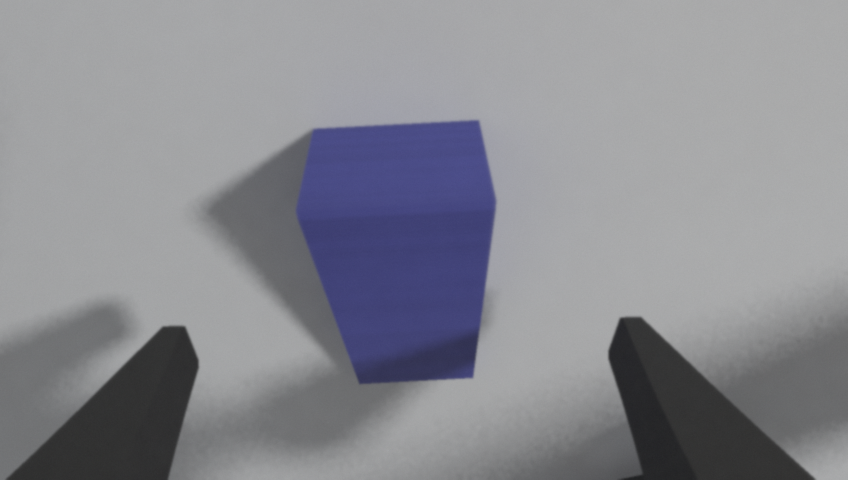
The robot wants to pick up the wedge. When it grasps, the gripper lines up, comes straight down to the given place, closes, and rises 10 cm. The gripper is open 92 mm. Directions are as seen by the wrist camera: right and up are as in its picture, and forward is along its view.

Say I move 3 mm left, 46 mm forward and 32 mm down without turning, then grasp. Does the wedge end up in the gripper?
No.

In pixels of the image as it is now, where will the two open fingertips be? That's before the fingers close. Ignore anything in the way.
(243, 423) and (551, 415)
